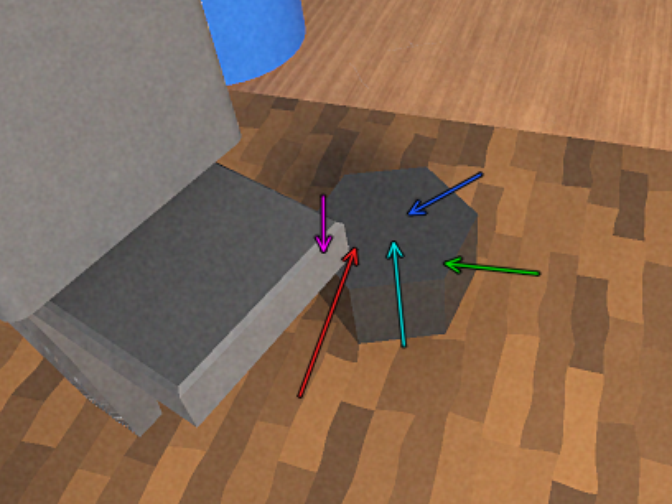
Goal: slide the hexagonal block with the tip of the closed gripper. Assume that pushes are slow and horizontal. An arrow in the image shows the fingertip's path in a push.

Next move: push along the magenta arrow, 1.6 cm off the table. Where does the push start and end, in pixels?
From [323, 196] to [323, 250]

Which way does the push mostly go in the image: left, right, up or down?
down

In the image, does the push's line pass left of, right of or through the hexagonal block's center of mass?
Left of it

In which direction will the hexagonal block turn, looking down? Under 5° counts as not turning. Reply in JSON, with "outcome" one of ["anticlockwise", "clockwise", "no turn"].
{"outcome": "anticlockwise"}
